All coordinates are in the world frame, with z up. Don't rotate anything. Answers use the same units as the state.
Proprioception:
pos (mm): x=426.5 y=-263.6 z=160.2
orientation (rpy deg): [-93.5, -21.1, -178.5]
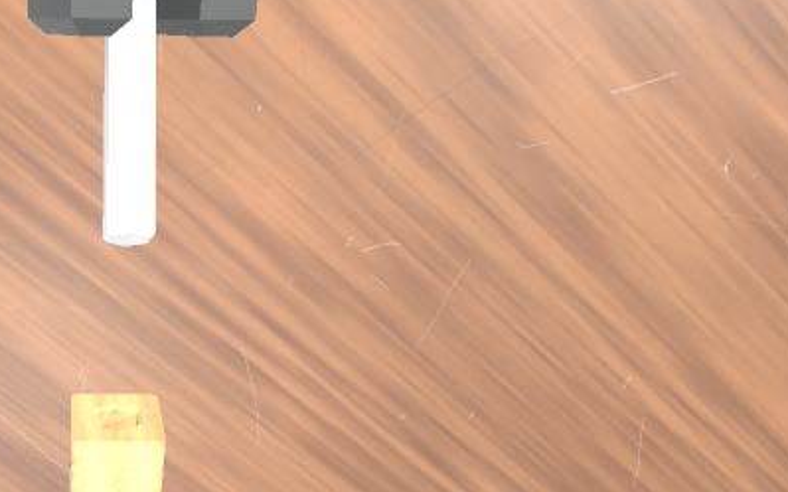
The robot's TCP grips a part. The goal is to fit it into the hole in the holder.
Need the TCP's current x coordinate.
426.5 mm
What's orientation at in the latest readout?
[-93.5, -21.1, -178.5]
